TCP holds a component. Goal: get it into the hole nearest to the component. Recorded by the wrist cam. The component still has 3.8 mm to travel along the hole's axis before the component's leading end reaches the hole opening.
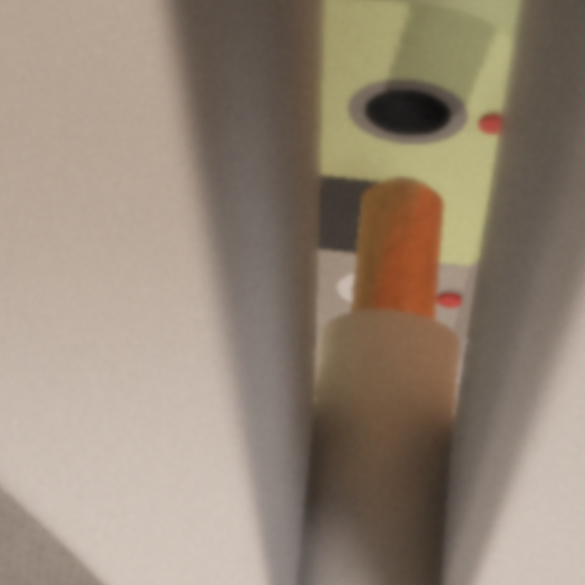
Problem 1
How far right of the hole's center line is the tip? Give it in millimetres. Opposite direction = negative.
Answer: 0.2

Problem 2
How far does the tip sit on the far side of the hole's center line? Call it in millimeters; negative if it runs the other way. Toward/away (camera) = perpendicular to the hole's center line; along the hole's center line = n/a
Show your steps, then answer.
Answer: Tip at (404, 191), hole at (407, 112)
Gap along the axis ≈ 3.8 mm
Pushed straight in, it lands at (408, 142)
Its miss has a component of 29.7 px farther from the camera
Scale that way ≈ 7.86 px/mm
Offset = 29.7 / 7.86 = 3.8 mm
Final answer: 3.8
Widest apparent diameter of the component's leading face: 57 px
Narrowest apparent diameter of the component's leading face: 28 px
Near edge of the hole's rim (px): (409, 88)
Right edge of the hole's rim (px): (451, 116)
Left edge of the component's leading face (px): (375, 188)
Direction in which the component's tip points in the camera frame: [0.10, -0.92, 0.39]
